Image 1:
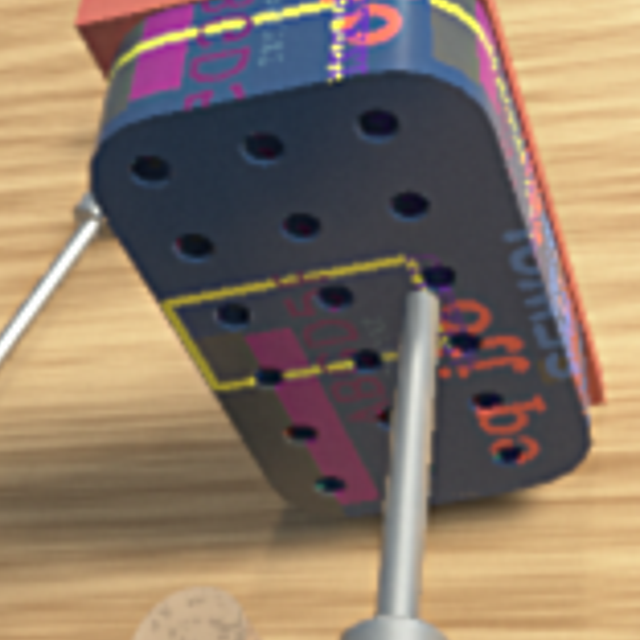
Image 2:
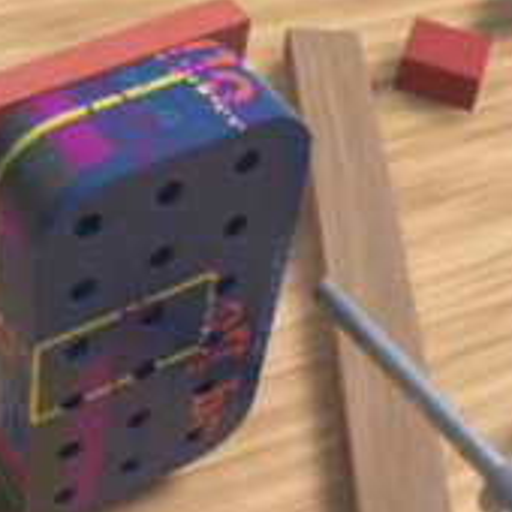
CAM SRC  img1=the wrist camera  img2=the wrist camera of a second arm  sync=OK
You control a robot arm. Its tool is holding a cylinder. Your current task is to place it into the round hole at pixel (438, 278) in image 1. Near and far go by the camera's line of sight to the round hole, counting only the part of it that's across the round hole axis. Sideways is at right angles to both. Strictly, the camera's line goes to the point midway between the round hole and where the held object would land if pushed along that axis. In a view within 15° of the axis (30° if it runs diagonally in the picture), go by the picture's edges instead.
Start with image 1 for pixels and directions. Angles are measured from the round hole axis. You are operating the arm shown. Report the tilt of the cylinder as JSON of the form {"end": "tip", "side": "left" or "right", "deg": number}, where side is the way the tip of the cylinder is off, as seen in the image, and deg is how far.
{"end": "tip", "side": "right", "deg": 3}
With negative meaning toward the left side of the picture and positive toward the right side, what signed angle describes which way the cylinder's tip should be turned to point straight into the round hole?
-3°
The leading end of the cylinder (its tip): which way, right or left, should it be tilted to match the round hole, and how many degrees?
Left, 3°
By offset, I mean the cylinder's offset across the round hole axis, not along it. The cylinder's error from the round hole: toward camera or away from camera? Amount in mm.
Toward camera, 17.5 mm.
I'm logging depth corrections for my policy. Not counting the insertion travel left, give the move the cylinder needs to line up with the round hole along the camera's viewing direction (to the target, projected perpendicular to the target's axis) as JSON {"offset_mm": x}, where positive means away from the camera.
{"offset_mm": 17.5}
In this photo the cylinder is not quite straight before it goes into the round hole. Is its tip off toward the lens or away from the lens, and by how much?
Away from the lens, 5°
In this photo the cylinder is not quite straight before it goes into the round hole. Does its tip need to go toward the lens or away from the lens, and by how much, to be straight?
Toward the lens, 5°
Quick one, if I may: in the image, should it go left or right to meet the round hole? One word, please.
right
